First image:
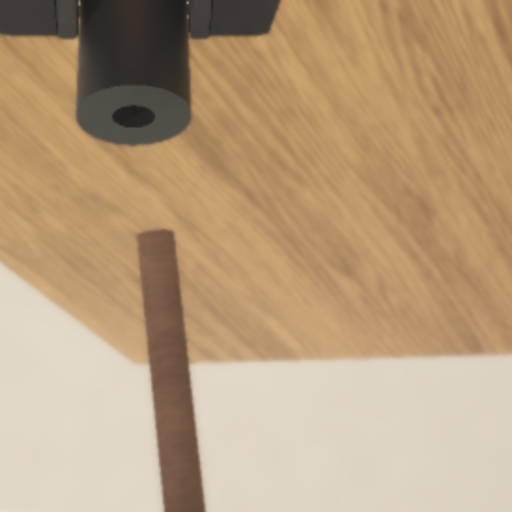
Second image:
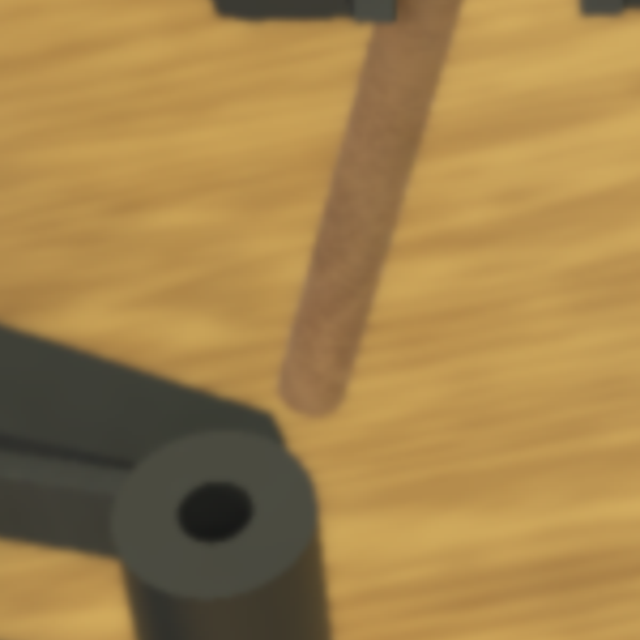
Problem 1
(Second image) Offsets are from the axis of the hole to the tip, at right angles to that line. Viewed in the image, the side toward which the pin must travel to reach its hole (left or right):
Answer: Left
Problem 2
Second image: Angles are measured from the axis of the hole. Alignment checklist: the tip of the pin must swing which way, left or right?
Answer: right
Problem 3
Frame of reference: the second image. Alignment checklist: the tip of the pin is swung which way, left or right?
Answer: left
